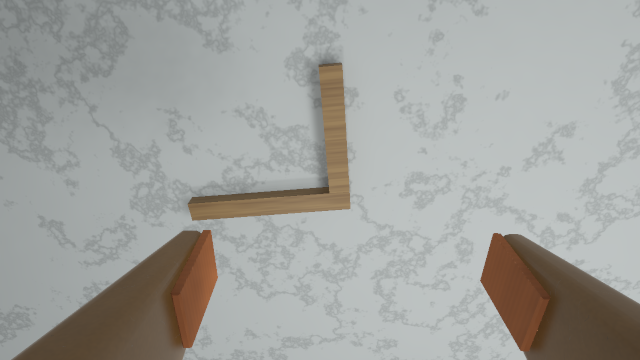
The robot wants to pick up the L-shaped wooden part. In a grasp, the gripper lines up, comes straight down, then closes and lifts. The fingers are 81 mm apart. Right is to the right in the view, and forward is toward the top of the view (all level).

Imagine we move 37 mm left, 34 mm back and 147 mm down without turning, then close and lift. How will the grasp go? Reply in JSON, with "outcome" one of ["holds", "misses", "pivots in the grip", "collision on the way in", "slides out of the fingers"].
{"outcome": "collision on the way in"}

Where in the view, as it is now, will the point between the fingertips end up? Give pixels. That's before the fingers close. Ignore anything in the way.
(280, 162)

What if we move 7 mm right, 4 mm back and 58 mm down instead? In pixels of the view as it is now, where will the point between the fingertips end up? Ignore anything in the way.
(356, 180)

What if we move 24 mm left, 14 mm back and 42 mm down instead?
(285, 218)
